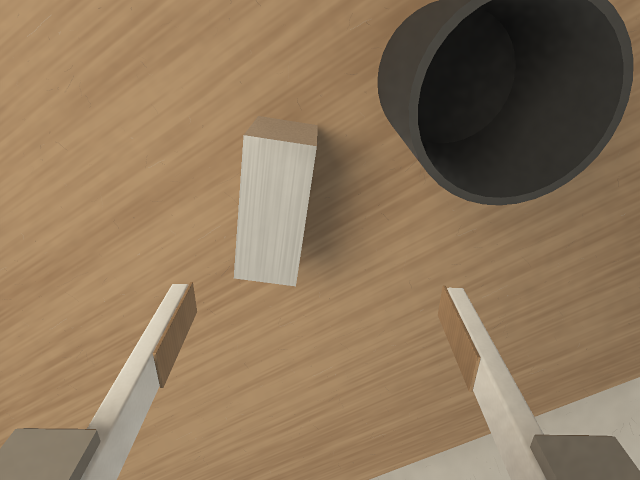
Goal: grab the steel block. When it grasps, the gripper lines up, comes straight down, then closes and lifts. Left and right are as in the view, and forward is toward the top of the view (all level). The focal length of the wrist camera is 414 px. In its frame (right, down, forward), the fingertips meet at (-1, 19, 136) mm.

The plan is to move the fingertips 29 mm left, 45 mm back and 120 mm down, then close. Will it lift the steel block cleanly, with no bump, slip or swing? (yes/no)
no

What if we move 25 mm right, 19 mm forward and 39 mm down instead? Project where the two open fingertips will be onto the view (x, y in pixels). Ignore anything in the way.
(281, 200) and (485, 202)

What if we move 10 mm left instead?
(164, 297) and (409, 300)

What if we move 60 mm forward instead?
(164, 106) and (469, 111)

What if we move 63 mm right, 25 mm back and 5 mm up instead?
(386, 366) and (619, 369)

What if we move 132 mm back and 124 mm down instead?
(265, 350) and (373, 351)

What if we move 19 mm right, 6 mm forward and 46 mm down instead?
(268, 222) and (459, 225)

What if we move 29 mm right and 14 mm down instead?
(287, 274) and (510, 277)
